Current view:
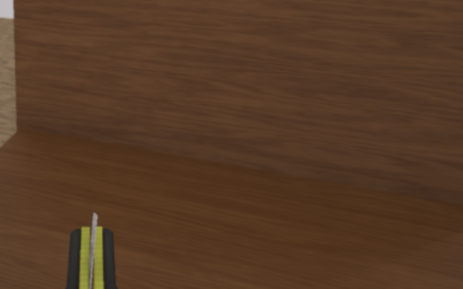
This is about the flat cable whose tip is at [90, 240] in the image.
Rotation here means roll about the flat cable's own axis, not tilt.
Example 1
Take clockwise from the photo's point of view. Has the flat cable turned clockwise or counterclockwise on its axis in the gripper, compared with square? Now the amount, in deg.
5 degrees clockwise
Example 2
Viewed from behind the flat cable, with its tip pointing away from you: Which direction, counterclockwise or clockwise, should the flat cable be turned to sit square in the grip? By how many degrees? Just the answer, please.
5 degrees counterclockwise
